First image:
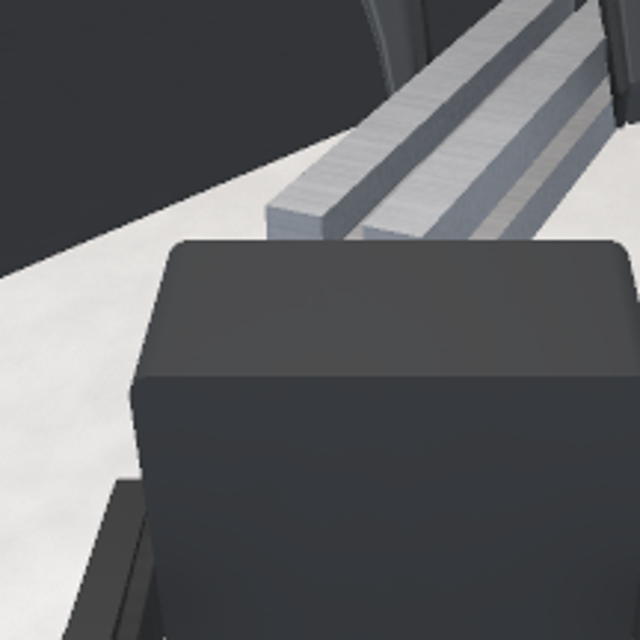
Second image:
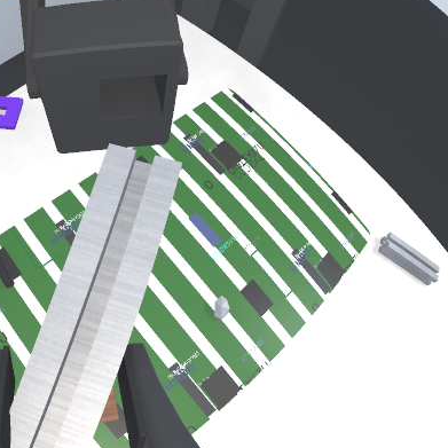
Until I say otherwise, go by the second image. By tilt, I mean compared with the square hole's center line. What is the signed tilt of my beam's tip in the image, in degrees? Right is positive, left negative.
23°
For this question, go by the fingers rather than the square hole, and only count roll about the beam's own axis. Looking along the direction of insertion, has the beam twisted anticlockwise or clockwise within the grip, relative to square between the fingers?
anticlockwise
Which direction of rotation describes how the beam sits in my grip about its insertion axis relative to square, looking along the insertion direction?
Counterclockwise
